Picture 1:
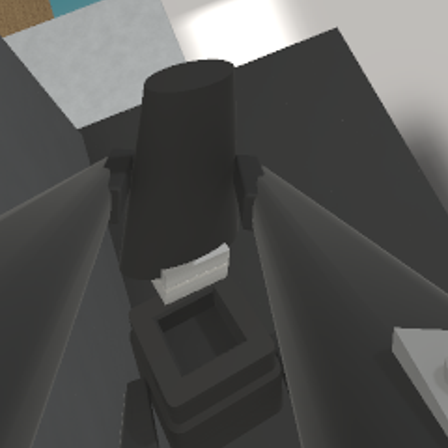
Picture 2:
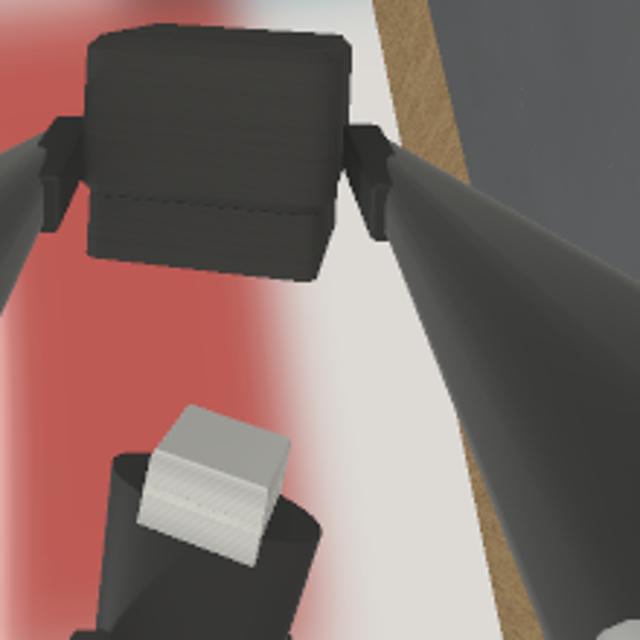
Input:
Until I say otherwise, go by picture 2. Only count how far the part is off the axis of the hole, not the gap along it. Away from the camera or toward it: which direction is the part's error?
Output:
Toward the camera.

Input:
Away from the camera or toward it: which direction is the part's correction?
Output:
Away from the camera.

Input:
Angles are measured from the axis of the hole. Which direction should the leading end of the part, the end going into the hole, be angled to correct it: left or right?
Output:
left

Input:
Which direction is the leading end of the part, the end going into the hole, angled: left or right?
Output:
right

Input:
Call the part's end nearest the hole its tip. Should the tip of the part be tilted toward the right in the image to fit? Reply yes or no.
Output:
no

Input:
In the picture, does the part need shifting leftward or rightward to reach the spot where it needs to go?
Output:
It needs shifting leftward.

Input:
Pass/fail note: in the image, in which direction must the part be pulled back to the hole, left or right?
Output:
Left
